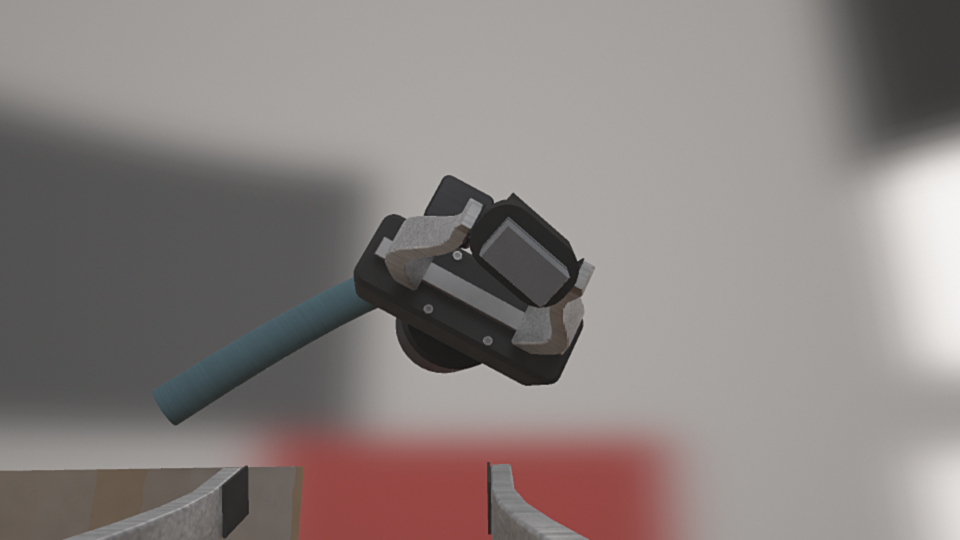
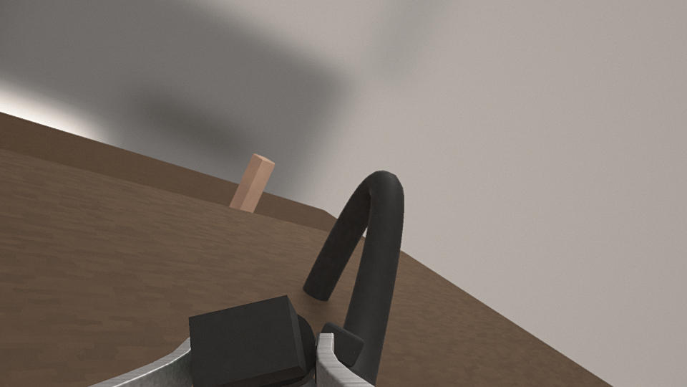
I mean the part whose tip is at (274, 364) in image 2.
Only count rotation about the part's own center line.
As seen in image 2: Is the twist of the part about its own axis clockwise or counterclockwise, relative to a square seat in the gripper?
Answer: Counterclockwise

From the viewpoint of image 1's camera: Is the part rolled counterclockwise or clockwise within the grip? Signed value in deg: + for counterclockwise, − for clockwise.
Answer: -12

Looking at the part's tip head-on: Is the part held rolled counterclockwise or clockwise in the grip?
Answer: Clockwise
